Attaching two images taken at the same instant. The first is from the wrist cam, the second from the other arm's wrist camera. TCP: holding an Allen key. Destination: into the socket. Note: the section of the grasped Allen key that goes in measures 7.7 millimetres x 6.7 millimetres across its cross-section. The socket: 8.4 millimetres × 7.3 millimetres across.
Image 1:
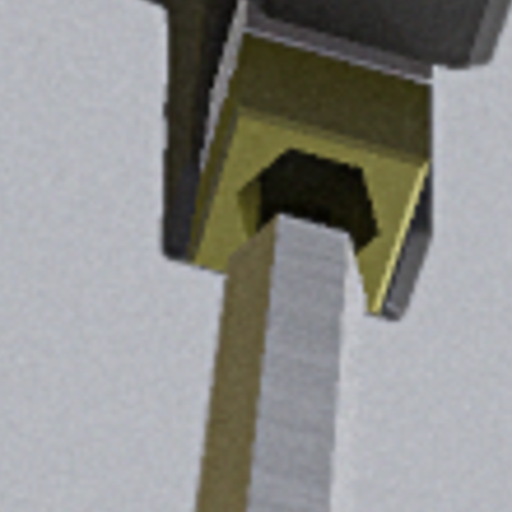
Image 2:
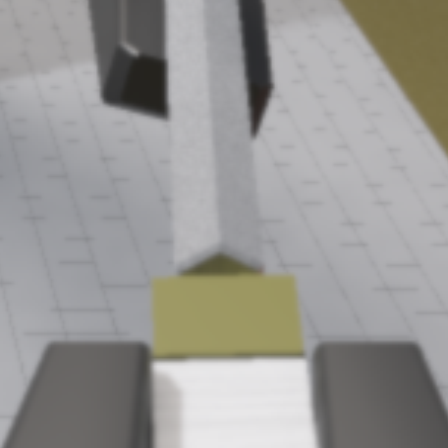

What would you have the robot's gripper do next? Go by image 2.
It's lined up and straight, so guide it straight in.
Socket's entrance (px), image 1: (307, 214)
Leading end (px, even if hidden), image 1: (296, 273)
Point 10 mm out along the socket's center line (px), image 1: (300, 299)
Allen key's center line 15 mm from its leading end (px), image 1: (283, 412)
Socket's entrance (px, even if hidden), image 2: (223, 339)
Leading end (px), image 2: (219, 289)
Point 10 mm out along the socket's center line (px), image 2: (218, 266)
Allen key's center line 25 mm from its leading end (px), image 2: (209, 132)
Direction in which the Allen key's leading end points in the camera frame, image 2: [0.04, 0.55, -0.83]
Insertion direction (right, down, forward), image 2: [0.04, 0.56, -0.83]
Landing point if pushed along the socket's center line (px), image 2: (223, 342)
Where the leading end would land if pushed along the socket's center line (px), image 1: (301, 213)
